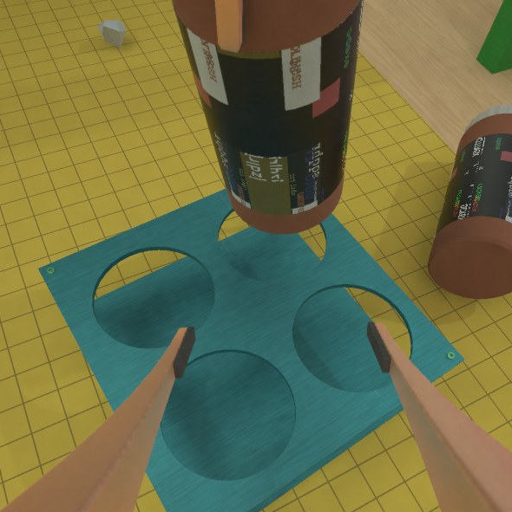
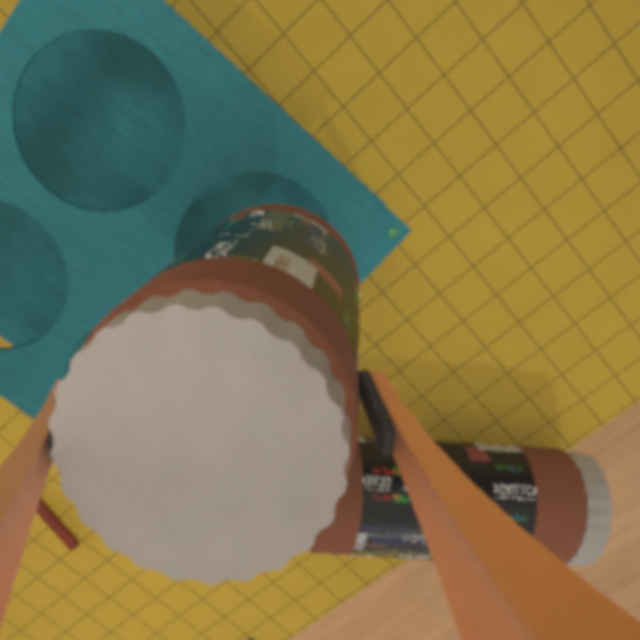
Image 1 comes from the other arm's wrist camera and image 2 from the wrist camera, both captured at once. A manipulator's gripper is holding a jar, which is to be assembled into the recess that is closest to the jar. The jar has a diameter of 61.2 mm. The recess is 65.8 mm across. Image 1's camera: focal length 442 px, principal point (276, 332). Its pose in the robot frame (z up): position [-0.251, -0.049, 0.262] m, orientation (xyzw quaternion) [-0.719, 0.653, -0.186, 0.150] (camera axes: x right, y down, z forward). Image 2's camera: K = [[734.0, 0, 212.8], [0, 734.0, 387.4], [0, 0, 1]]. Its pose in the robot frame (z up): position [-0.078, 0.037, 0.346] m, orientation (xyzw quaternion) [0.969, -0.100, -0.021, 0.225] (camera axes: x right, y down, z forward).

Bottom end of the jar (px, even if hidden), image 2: (274, 288)
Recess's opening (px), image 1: (272, 237)
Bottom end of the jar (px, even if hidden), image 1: (285, 186)
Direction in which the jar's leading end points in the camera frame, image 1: [0.07, 0.32, 0.95]
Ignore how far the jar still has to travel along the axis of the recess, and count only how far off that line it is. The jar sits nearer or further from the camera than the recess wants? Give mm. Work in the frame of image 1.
Further, 5 mm.
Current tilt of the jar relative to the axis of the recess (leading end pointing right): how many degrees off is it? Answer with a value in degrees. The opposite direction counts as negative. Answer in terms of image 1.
+7
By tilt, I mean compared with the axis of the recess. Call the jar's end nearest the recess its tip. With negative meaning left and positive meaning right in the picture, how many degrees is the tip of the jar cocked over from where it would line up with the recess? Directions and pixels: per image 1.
7°
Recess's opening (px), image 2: (254, 253)
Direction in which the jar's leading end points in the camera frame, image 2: [0.19, -0.35, 0.92]
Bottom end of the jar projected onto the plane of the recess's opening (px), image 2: (267, 260)
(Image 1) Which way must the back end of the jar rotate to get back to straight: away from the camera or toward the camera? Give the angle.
Away from the camera, 10°
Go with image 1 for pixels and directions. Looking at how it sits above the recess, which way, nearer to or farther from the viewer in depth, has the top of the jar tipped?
Toward the viewer
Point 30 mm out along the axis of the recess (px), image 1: (276, 201)
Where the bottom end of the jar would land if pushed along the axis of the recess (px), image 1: (279, 231)
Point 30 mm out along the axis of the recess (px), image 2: (258, 275)
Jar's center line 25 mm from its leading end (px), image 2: (266, 305)
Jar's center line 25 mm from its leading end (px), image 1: (282, 153)
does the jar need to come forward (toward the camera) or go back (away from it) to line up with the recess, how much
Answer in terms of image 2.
forward, 4 mm
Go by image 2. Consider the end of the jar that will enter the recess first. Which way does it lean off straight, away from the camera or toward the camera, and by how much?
Away from the camera, 8°
